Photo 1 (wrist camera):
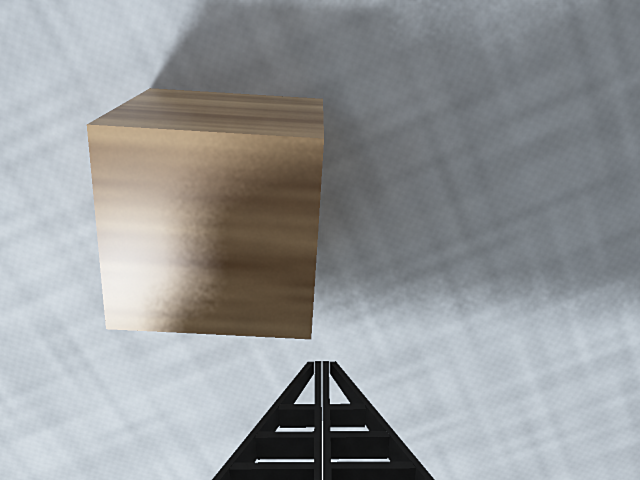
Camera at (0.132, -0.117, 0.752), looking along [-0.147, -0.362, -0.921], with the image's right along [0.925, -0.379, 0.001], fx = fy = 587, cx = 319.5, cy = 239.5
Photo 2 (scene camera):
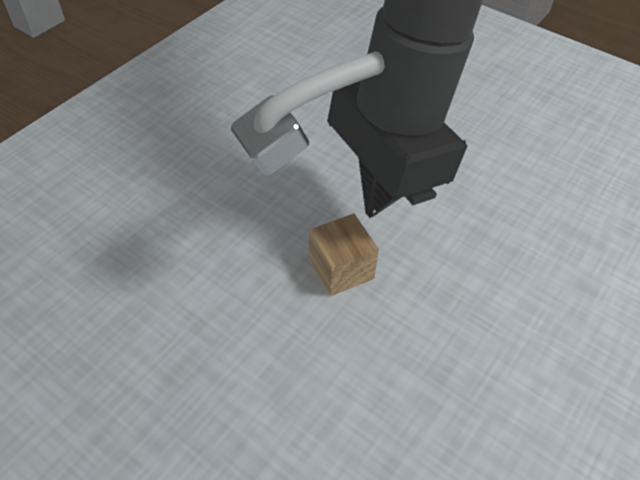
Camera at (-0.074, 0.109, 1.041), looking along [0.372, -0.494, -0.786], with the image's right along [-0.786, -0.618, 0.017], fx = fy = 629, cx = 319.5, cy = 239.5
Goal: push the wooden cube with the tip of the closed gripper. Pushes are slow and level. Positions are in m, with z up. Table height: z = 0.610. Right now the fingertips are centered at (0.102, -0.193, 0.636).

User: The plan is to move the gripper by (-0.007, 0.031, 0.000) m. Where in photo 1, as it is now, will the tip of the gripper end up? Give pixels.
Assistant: (239, 268)

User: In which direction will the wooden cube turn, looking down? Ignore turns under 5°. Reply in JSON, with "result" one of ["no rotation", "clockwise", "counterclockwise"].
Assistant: {"result": "no rotation"}
